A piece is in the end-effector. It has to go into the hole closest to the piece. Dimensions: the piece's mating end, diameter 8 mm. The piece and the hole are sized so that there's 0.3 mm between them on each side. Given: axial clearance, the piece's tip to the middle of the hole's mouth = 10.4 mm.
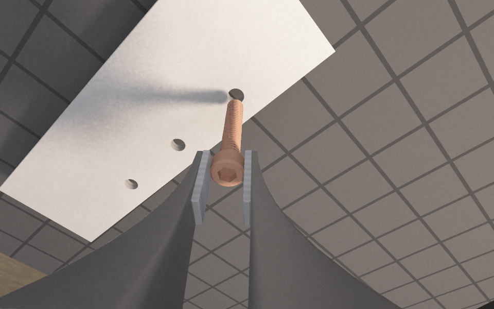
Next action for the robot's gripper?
It's lined up and straight, so guide it straight in.
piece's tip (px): x=235, y=106
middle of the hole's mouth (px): x=235, y=96
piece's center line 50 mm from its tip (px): x=227, y=169
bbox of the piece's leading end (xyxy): [227, 99, 243, 113]
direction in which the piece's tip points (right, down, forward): [0.03, -0.59, 0.81]
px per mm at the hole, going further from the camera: 1.8
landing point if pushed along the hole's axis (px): x=236, y=97
